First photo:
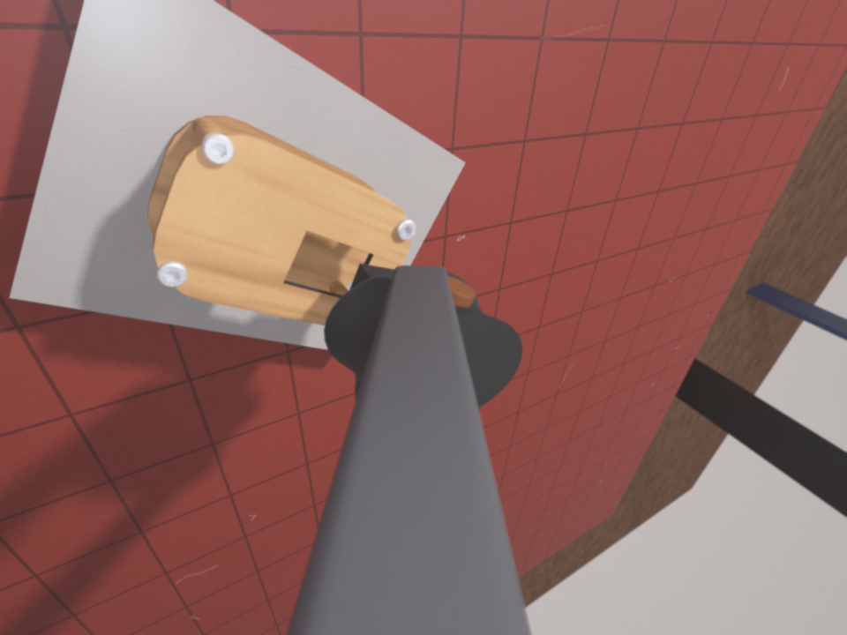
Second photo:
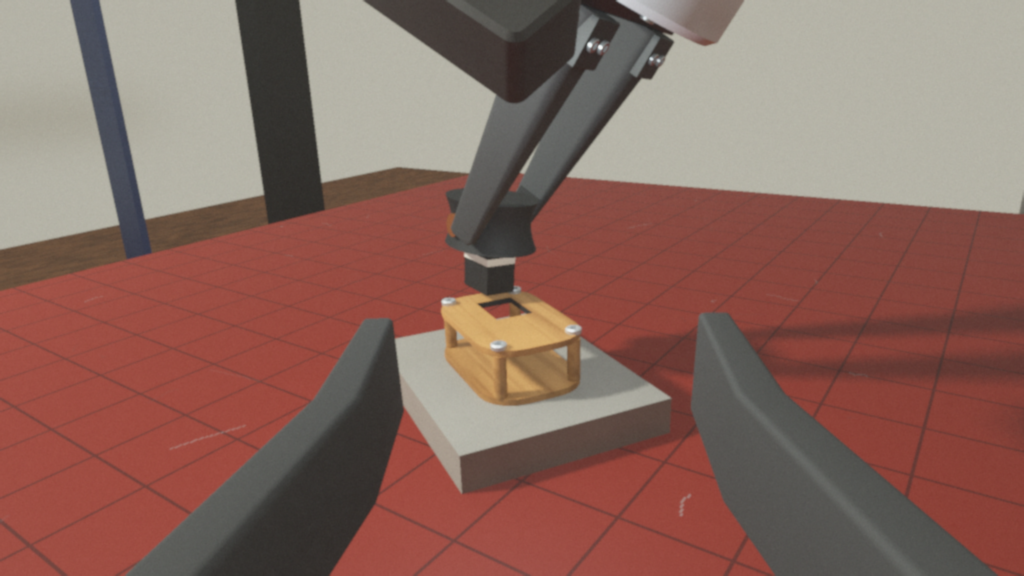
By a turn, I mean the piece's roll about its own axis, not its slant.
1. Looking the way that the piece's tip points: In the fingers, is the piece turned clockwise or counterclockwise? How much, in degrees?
Clockwise, 26°
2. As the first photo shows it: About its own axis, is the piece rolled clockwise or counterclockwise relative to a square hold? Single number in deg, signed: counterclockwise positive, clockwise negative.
-26
